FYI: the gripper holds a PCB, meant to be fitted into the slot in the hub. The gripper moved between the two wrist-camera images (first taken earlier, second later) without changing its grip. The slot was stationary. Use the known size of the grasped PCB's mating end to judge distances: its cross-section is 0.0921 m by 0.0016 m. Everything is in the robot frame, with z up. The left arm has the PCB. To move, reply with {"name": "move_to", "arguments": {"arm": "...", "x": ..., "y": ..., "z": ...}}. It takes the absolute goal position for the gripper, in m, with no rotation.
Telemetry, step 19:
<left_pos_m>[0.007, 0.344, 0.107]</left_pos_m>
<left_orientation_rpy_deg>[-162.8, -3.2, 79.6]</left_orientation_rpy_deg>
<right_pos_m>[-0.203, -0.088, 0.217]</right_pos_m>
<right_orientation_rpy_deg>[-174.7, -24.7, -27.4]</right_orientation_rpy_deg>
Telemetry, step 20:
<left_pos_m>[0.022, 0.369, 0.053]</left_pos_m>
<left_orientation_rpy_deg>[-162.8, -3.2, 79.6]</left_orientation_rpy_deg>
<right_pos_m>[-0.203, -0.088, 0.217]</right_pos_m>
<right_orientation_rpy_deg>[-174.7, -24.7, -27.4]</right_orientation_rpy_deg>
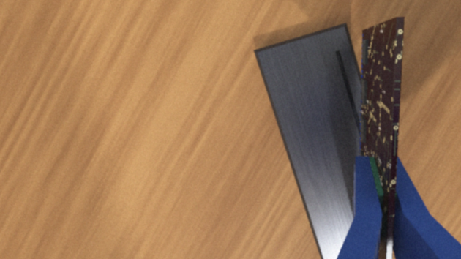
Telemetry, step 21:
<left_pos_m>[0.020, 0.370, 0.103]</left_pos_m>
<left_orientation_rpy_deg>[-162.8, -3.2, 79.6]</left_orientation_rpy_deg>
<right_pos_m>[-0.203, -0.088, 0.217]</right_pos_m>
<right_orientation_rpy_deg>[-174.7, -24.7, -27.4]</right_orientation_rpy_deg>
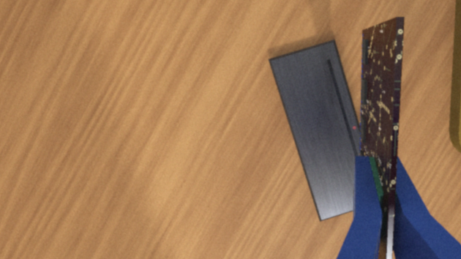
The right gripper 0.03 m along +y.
{"name": "move_to", "arguments": {"arm": "right", "x": -0.203, "y": -0.058, "z": 0.217}}

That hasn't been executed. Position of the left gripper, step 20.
[0.022, 0.369, 0.053]

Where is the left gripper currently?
[0.020, 0.370, 0.103]
